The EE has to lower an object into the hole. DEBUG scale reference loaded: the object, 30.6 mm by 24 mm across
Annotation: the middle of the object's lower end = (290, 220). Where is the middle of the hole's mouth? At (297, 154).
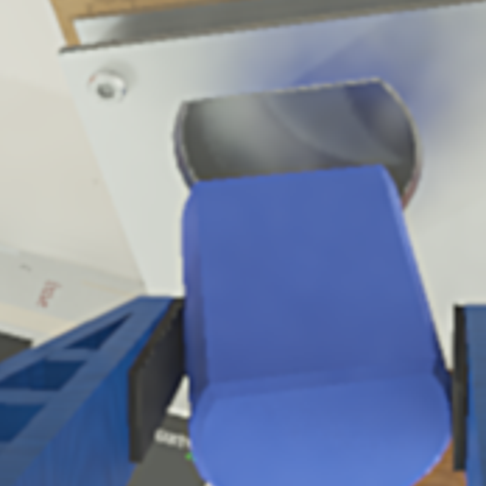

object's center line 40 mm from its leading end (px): (326, 428)
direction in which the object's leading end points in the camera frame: [-0.19, -0.54, 0.82]
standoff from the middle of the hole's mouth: 4 mm
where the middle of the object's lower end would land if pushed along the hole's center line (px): (294, 202)
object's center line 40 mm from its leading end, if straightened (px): (244, 442)
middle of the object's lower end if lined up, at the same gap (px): (294, 172)
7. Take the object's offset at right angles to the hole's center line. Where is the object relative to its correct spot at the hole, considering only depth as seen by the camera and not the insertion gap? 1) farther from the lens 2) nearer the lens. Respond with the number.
1
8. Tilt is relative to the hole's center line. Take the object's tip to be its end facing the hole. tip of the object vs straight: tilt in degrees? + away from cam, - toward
+5°
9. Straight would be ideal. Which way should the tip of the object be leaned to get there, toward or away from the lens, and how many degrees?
Toward the lens, 5°
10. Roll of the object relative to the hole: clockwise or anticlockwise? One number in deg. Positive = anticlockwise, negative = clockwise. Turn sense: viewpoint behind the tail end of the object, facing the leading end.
-11
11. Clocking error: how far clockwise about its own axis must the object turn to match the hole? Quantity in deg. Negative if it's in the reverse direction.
-11
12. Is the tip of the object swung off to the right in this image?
No.
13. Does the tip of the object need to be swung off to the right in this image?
Yes.
